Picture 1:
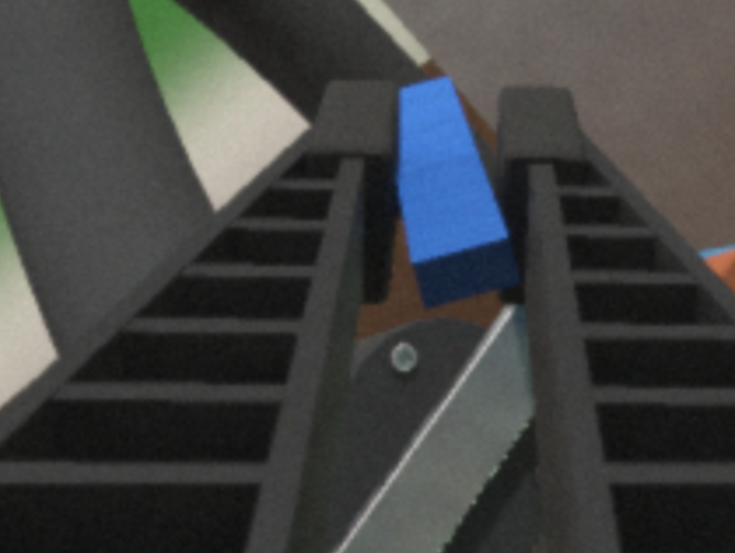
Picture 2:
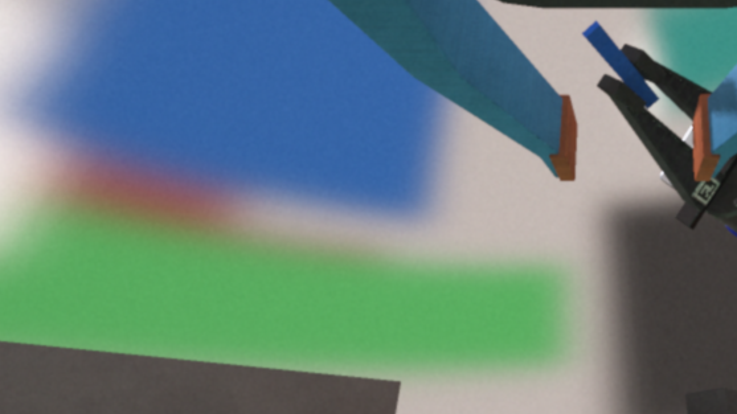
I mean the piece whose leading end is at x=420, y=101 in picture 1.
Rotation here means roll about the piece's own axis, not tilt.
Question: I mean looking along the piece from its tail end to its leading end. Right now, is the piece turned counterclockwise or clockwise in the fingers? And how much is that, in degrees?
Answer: Counterclockwise, 16 degrees
